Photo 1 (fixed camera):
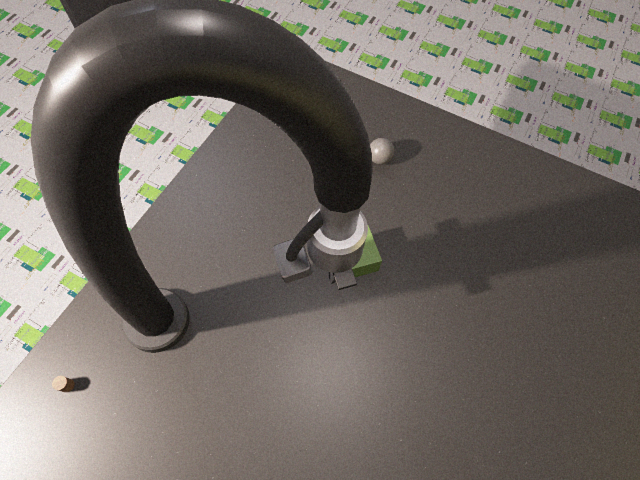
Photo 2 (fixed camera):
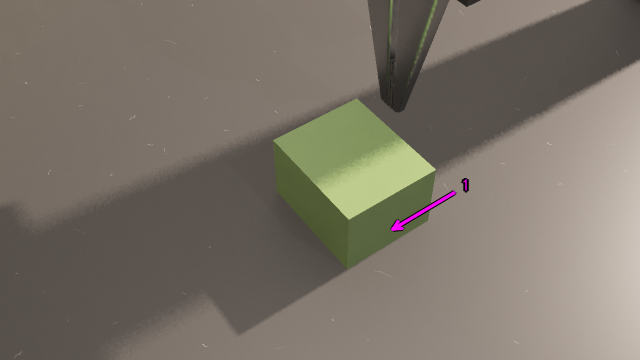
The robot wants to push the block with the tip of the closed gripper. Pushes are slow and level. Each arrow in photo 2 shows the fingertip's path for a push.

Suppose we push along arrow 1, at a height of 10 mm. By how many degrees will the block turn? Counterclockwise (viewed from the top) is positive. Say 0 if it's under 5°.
-26
